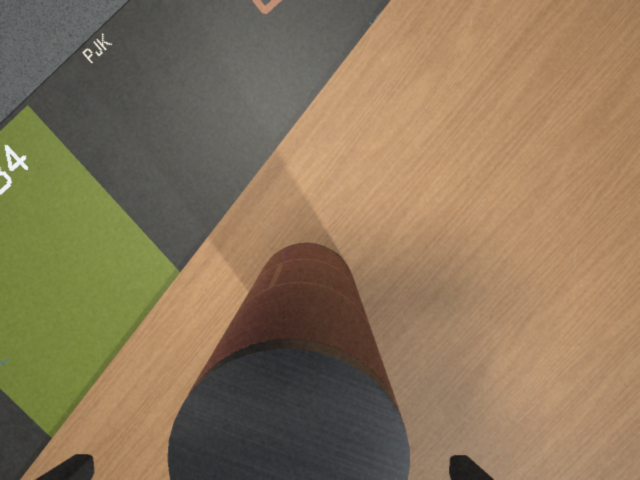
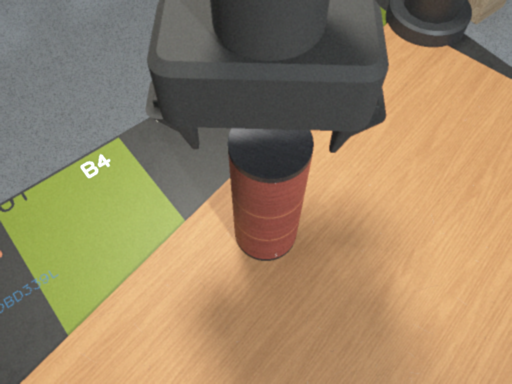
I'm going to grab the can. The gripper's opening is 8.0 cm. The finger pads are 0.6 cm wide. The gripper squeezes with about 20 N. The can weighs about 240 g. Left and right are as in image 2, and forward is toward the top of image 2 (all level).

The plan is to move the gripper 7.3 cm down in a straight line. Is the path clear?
No.
